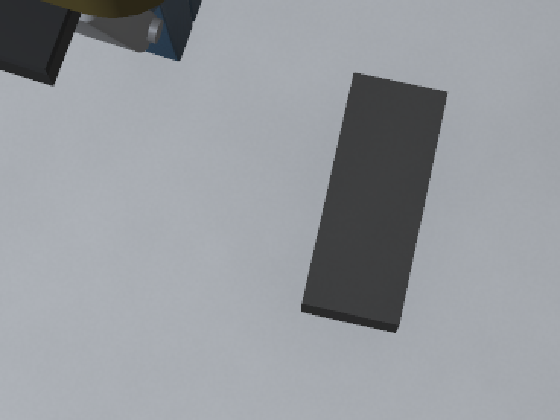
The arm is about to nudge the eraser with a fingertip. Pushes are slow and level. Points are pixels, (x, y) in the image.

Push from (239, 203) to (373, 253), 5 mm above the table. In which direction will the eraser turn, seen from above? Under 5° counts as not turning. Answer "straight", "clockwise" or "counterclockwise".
counterclockwise
